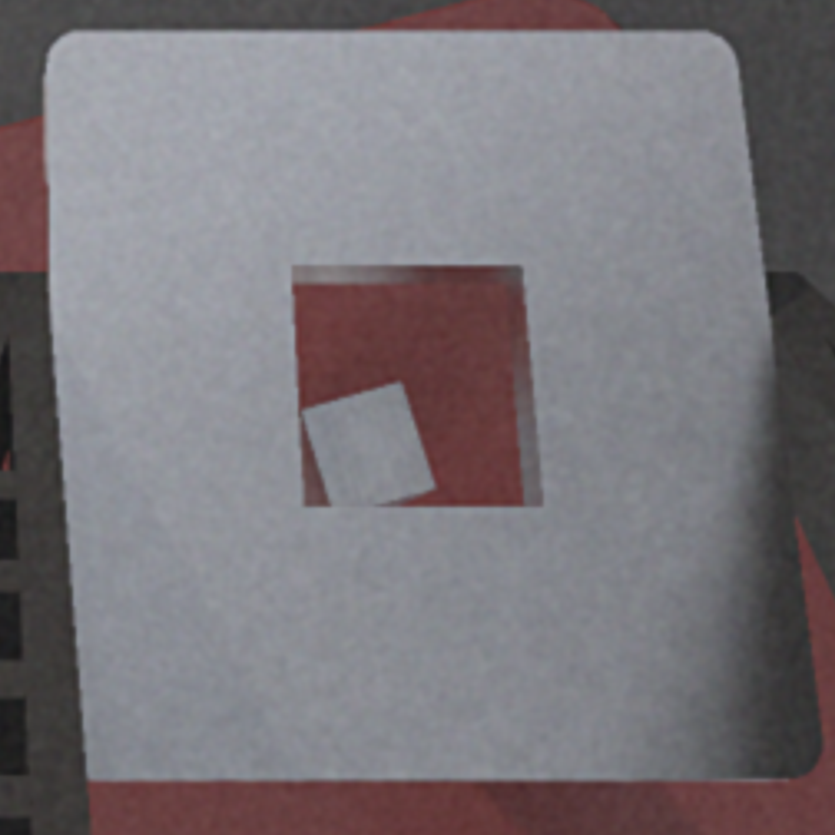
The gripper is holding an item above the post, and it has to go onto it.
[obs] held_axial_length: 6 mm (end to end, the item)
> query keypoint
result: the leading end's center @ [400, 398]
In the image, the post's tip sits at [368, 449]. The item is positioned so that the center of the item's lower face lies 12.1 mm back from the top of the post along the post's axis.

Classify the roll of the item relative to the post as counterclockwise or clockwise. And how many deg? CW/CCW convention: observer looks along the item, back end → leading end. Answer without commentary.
Clockwise, 15 degrees
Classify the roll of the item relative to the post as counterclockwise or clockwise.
Clockwise
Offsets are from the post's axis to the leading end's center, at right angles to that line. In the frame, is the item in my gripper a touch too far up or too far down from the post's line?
up
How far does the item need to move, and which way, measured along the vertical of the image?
1.9 mm toward the bottom
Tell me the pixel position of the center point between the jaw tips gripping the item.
[391, 324]
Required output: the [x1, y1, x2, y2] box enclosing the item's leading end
[43, 54, 799, 781]
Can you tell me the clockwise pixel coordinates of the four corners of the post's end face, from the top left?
[301, 410], [400, 382], [435, 488], [334, 517]
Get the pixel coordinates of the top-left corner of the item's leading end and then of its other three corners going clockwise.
[43, 54], [710, 54], [799, 781], [54, 781]
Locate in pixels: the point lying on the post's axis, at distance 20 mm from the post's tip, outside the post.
[421, 414]
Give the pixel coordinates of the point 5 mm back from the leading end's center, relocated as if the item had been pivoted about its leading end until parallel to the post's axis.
[414, 388]
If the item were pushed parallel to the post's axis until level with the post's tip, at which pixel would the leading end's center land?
[369, 420]
